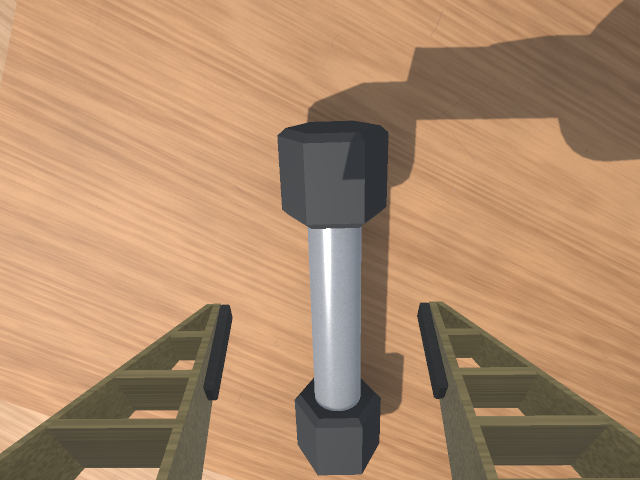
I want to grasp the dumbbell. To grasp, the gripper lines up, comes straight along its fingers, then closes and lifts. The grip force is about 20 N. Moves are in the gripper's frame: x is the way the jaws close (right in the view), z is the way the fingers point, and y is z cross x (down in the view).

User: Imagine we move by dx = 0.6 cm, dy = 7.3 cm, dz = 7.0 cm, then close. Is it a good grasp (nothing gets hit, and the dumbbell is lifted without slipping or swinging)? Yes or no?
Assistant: Yes

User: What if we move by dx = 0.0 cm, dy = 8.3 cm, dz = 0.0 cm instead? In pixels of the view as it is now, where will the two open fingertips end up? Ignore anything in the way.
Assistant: (264, 446) and (388, 445)

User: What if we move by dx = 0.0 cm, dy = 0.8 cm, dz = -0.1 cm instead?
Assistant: (235, 331) and (414, 329)

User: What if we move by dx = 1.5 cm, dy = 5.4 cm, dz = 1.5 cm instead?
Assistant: (299, 369) and (430, 368)

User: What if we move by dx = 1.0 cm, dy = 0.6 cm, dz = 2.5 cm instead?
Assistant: (280, 256) and (435, 255)
